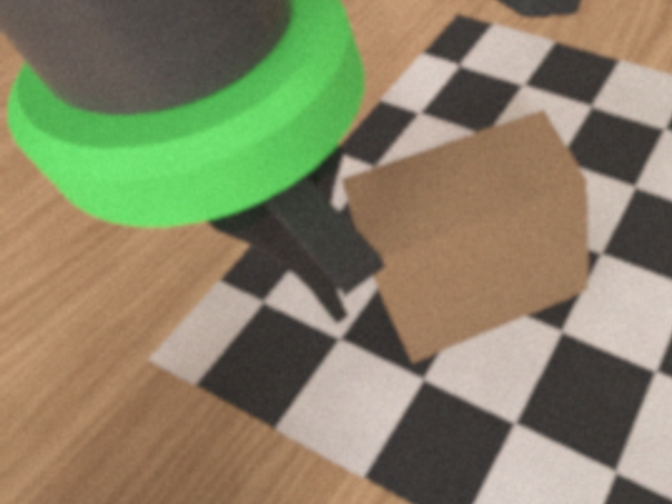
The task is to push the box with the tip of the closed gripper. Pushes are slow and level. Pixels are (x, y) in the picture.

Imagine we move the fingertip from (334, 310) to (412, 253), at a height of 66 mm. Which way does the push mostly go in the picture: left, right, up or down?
right

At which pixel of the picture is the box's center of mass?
(476, 239)

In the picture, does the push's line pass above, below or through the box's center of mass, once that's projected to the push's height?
Through it

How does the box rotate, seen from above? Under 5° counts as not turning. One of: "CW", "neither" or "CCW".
neither
